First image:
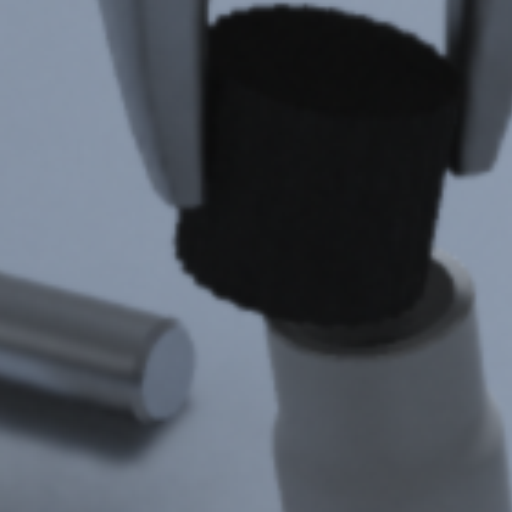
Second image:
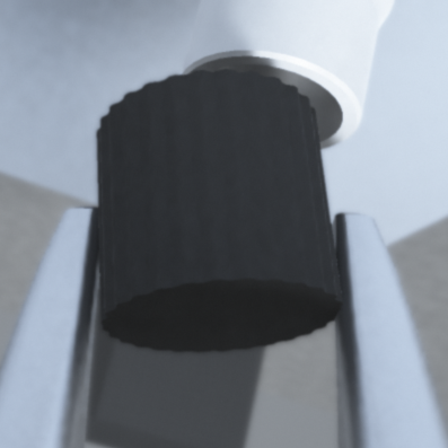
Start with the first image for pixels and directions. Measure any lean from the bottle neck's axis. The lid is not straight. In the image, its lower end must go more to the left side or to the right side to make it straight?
right

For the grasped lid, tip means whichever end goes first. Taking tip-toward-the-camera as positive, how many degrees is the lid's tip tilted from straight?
7 degrees

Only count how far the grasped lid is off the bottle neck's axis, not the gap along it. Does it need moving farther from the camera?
Yes.

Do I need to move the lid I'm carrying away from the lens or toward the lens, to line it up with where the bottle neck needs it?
I need to move it away from the lens.

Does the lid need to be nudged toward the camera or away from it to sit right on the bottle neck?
Away from it

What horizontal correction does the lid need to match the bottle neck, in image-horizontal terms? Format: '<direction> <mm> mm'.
right 9 mm

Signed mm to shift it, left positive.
-9 mm
